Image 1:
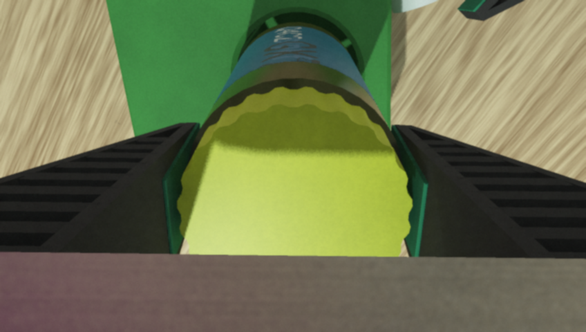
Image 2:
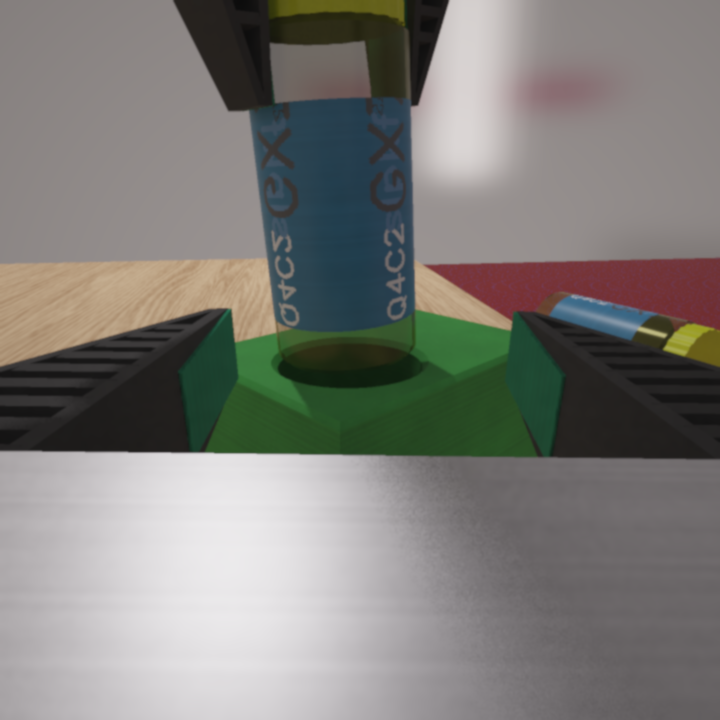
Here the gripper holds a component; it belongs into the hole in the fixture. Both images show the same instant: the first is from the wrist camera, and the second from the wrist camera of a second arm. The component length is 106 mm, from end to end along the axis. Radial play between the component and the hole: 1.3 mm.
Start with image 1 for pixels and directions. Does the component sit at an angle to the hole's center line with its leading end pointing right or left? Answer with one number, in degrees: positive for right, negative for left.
-4
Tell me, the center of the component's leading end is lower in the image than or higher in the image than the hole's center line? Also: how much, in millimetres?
2 mm lower
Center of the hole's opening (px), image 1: (297, 77)
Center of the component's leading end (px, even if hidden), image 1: (296, 83)
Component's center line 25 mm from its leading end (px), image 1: (295, 100)
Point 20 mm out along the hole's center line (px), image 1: (293, 90)
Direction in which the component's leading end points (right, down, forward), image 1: [0.01, -0.39, 0.92]
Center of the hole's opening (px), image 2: (350, 359)
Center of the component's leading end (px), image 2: (347, 349)
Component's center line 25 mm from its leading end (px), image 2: (342, 276)
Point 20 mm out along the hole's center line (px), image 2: (349, 300)
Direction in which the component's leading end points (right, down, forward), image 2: [0.05, 0.93, 0.36]
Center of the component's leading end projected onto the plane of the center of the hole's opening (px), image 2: (347, 357)
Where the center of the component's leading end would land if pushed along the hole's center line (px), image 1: (296, 81)
